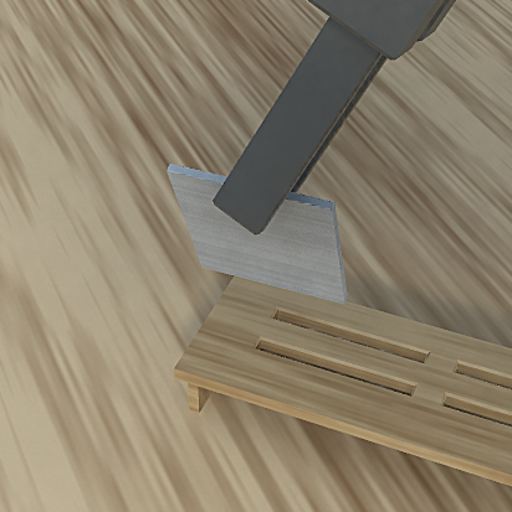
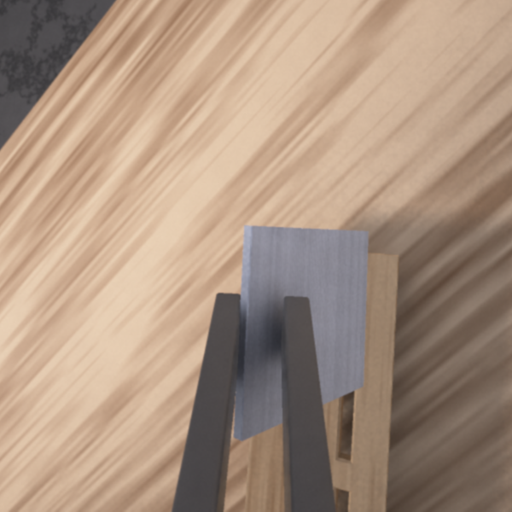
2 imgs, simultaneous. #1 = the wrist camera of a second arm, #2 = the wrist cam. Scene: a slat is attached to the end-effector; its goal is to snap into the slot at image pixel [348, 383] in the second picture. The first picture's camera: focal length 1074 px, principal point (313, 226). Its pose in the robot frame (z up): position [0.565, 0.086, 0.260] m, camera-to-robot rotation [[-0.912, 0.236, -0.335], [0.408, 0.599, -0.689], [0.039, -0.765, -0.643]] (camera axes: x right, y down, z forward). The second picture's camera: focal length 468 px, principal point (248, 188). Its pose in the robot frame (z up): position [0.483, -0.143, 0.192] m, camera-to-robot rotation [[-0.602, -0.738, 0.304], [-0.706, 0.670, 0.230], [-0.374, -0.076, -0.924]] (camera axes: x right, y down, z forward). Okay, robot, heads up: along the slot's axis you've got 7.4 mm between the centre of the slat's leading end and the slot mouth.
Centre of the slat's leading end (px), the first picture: (273, 282)
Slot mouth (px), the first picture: (349, 334)
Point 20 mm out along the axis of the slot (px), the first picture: (353, 280)
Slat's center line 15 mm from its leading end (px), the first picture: (267, 255)
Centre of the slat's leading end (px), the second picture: (362, 307)
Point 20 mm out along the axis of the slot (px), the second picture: (334, 408)
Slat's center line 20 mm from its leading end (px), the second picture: (322, 314)
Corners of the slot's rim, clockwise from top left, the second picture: (346, 307), (358, 309), (350, 461), (337, 458)
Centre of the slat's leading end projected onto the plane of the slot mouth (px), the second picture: (366, 303)
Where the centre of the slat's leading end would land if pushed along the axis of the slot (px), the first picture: (273, 301)
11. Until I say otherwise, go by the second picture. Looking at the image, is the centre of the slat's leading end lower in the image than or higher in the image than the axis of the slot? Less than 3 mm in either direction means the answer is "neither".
Higher
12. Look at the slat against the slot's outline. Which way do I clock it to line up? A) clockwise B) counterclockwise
A
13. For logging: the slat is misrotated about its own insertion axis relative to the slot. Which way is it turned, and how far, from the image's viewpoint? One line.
counterclockwise 2 degrees
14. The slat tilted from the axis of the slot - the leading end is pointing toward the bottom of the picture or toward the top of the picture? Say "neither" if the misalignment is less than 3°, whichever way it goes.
neither
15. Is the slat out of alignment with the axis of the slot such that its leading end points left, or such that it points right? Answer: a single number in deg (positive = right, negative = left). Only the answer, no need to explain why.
20
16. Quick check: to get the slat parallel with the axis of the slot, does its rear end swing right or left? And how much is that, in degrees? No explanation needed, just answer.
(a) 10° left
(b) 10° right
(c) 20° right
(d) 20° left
c
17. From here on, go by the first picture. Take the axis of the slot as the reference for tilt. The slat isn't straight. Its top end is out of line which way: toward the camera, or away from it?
toward
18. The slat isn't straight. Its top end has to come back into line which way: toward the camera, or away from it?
away
